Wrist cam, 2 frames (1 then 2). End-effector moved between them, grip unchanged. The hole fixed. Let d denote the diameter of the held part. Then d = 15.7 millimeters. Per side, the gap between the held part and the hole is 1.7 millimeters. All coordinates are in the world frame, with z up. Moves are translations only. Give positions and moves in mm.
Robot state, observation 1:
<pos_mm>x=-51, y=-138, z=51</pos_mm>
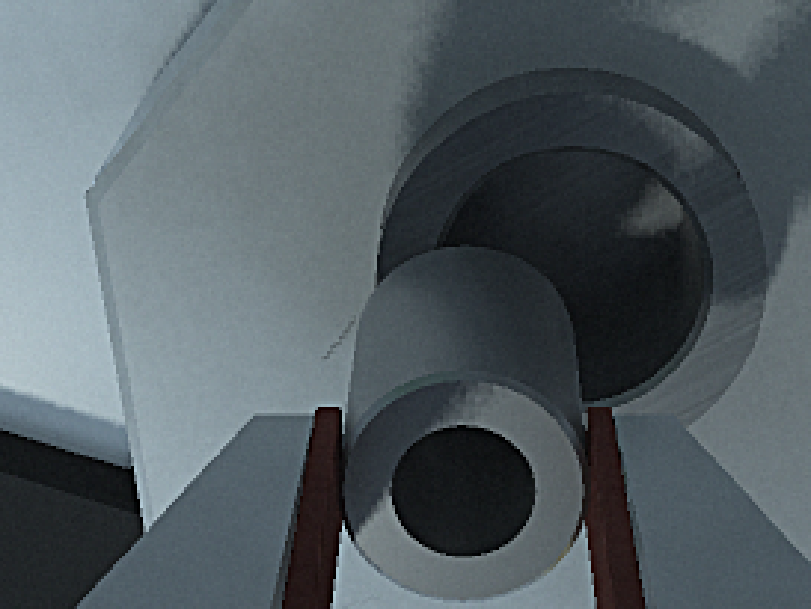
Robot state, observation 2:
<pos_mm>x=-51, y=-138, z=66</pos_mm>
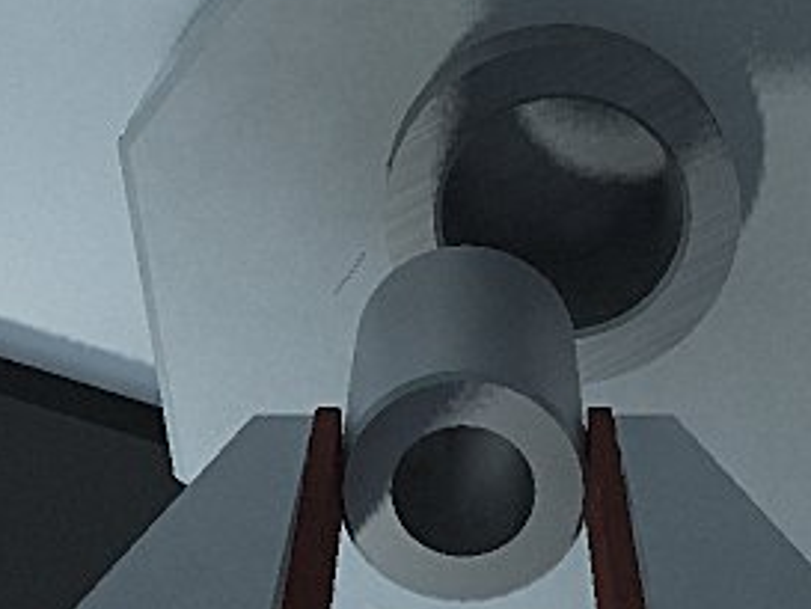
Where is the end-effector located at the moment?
x=-51, y=-138, z=66
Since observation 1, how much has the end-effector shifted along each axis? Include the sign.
x=0, y=0, z=15
